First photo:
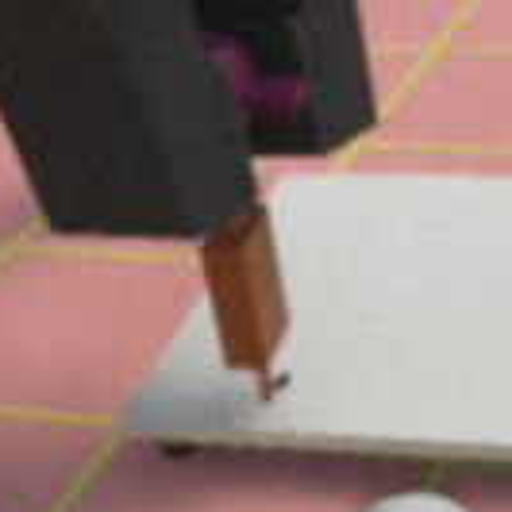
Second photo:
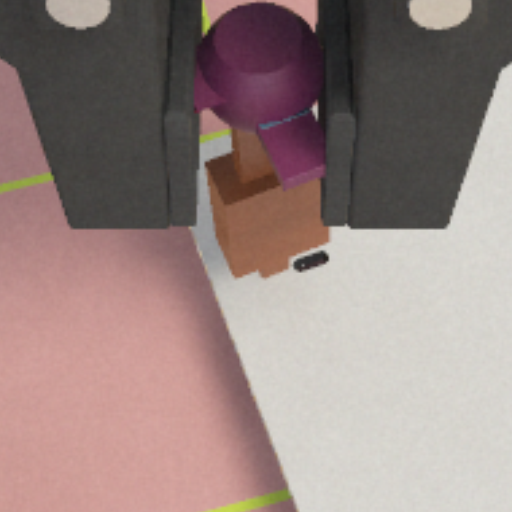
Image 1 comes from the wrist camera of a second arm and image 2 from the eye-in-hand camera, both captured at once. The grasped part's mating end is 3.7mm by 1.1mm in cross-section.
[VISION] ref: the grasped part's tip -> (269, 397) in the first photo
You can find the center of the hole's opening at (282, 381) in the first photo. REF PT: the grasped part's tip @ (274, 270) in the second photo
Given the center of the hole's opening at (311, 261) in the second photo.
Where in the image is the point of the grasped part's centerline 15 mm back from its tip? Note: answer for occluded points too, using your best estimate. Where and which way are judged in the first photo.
(248, 298)
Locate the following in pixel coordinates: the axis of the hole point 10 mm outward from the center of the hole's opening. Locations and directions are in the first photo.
(270, 315)
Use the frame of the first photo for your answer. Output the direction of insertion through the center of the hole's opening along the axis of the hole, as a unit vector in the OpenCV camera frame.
[0.11, 0.76, 0.64]
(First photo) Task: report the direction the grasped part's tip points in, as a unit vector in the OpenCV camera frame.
[0.13, 0.76, 0.64]
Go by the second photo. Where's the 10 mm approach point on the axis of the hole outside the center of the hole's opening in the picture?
(312, 222)
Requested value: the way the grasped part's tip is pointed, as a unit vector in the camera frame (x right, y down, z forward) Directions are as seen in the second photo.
[0.02, 0.53, 0.85]
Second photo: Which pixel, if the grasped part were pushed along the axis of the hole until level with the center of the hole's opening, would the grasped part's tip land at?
(274, 271)
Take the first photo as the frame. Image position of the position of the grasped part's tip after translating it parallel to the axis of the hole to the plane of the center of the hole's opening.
(269, 398)
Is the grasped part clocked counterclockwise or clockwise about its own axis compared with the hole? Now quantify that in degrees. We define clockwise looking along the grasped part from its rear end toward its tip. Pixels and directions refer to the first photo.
2° counterclockwise
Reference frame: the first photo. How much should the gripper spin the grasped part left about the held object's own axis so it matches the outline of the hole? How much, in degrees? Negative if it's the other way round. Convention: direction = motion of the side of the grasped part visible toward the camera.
+2
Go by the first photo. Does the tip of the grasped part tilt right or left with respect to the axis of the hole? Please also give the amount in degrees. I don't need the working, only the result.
1° right
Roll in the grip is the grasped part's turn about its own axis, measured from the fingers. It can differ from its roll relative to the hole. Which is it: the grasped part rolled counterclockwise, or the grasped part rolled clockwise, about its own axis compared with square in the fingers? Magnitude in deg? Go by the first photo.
22° counterclockwise
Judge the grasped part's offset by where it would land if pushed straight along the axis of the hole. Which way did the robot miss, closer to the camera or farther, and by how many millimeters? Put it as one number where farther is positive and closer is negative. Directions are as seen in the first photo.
-4 mm
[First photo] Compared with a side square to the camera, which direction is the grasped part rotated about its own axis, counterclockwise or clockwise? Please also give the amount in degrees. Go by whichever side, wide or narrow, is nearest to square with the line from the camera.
Can't tell exactly from this view: probably between 39° clockwise and 23° counterclockwise. I'd look again from closer, or from another side.
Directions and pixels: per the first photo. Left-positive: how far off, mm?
2 mm
